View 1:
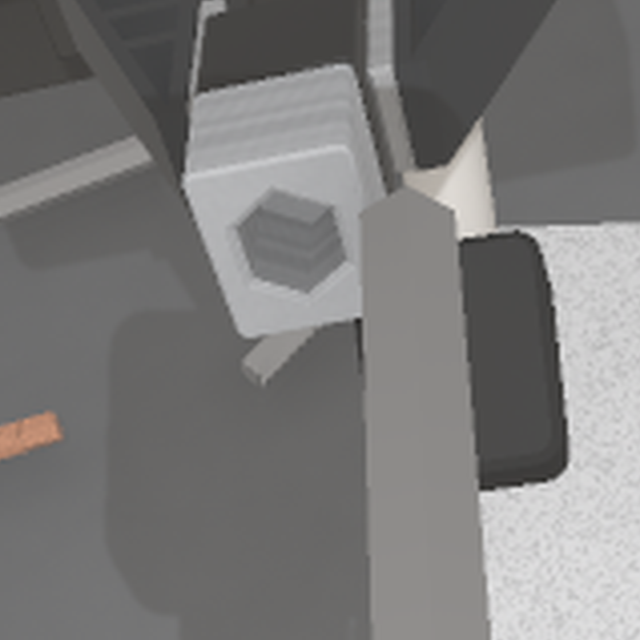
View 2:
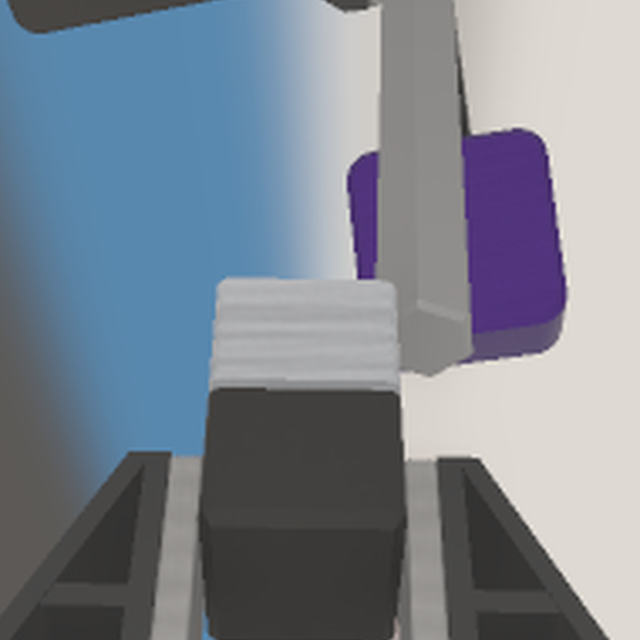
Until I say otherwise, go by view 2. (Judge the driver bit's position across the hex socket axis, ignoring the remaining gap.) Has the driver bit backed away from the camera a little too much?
Yes
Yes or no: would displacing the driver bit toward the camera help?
Yes
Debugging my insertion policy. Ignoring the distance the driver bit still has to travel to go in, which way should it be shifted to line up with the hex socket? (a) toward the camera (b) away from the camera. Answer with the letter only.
a
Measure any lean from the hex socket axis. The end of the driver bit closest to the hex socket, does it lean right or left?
It leans left.
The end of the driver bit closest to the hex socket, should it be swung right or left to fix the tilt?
It should be swung right.
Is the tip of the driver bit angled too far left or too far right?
Too far left
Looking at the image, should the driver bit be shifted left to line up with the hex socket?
Yes
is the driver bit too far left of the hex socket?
no
